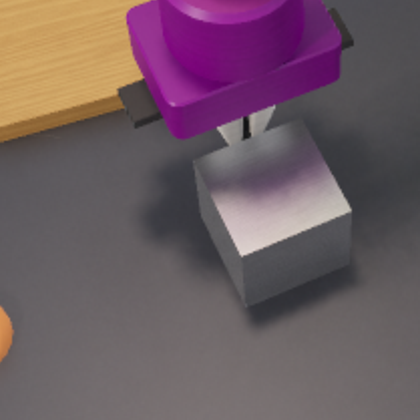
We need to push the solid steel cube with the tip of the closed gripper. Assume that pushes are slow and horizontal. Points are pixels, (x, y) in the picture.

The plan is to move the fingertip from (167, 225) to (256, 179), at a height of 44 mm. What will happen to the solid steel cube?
It slides, and turns clockwise by about 20° (seen from above).
